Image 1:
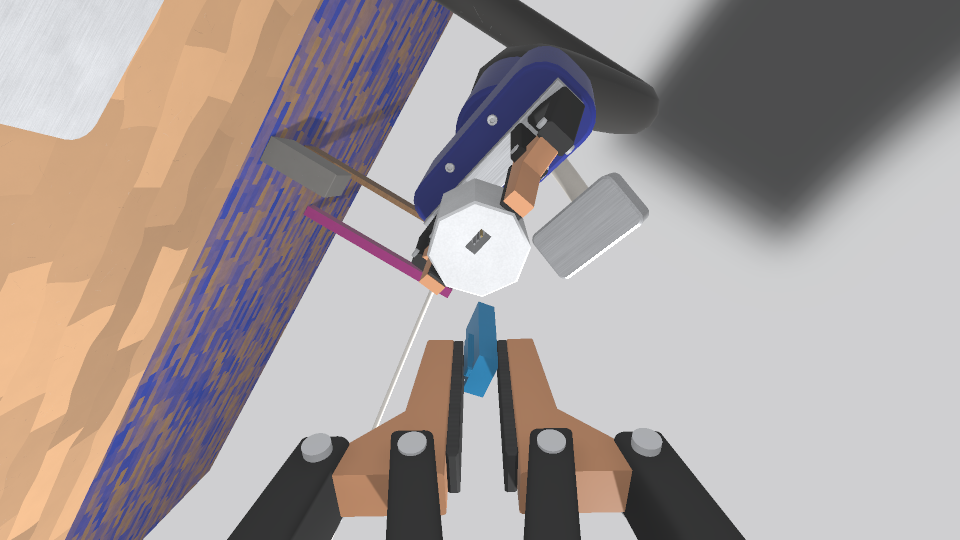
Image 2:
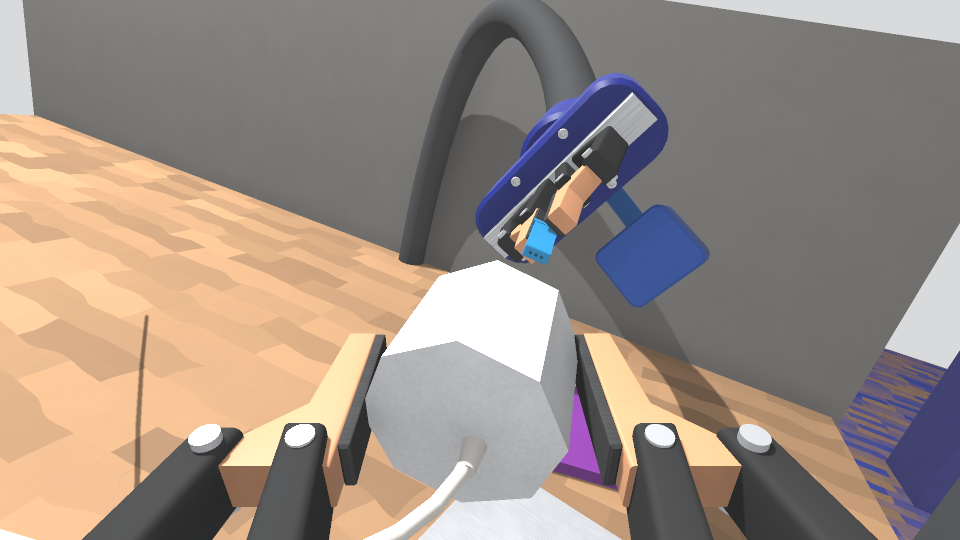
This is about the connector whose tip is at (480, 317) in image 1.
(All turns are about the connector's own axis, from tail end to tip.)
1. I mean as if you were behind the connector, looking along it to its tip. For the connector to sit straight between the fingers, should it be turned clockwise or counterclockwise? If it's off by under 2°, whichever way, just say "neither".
Counterclockwise
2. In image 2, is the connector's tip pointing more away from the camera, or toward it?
Toward
